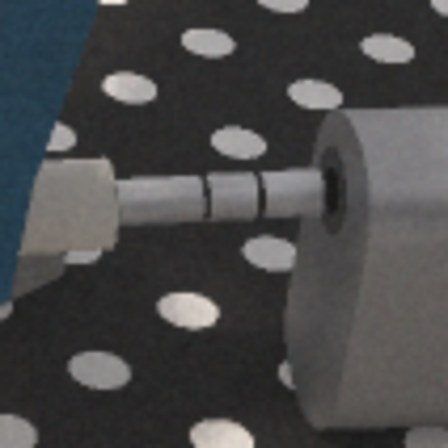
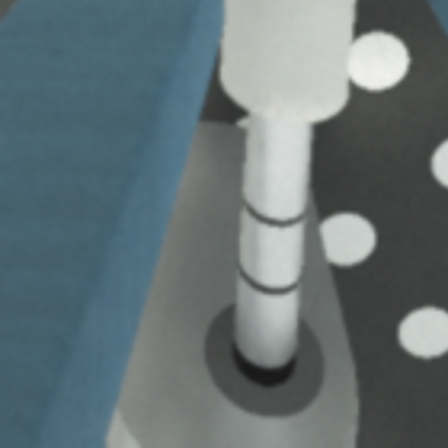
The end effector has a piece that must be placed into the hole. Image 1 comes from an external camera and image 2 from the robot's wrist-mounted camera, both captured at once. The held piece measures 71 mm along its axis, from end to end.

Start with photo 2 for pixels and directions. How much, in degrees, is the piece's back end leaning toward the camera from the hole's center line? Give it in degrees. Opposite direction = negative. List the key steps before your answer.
If it were straight, the piece would be seen about 41° from end-on
It's seen about 45° from end-on
Its back end leans 45 - 41 = 4° away from the camera, so its leading end points toward the camera
=> -4

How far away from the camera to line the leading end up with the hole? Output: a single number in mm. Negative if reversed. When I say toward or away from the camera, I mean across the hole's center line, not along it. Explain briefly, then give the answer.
Photo 2: leading end at (264, 346), hole at (263, 355)
Photo 1: leading end at (325, 191), hole at (331, 191)
Let g be the gap along the axis, d the offset away from photo 2's camera, and s the offset to the right in photo 2
s ≈ 0.0 mm
In photo 2 it looks 0.7 mm out along the axis: 0.65 g + 0.76 d = 0.7
In photo 1 it looks 0.9 mm out along the axis: 0.95 g + 0.22 d + 0.22 s = 0.9
Solving: g = 0.9 mm, d = 0.1 mm
=> -0.1
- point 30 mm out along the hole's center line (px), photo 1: (117, 194)
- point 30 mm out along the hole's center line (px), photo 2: (277, 103)
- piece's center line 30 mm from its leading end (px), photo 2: (283, 81)
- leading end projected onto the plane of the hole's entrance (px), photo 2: (263, 354)
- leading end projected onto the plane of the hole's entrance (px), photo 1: (331, 191)

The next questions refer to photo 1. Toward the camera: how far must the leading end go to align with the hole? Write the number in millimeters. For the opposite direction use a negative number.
0.0

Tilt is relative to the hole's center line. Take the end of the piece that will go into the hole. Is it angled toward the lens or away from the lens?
Toward the lens

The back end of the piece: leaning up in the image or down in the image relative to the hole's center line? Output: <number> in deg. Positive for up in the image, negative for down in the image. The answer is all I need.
-2

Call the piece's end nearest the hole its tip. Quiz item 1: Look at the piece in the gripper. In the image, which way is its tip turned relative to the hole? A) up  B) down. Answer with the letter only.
A
